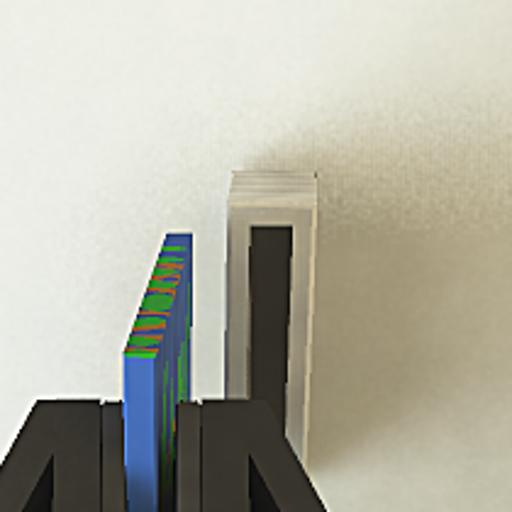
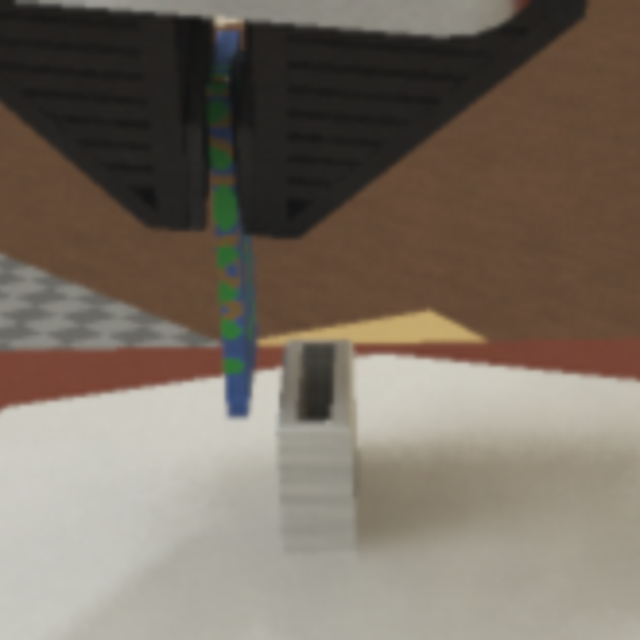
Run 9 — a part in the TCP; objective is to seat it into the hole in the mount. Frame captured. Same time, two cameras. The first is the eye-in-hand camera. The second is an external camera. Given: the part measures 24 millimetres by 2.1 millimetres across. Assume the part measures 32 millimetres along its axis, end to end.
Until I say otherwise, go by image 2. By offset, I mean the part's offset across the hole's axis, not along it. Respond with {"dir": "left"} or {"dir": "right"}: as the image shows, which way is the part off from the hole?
{"dir": "left"}

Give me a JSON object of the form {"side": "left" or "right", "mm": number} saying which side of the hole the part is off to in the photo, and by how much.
{"side": "left", "mm": 7.3}
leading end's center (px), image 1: (179, 374)
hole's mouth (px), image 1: (266, 376)
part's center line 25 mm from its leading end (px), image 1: (151, 491)
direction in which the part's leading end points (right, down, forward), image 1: [0.09, -0.40, 0.91]
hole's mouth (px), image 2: (316, 380)
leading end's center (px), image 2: (243, 380)
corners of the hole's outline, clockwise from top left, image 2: (302, 343), (335, 343), (331, 421), (295, 421)
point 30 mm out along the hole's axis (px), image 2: (302, 76)
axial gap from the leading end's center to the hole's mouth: 0.1 mm
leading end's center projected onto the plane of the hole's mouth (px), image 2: (243, 382)
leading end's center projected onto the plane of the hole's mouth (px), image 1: (179, 373)

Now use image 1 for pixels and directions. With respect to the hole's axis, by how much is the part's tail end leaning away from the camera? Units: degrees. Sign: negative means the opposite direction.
0
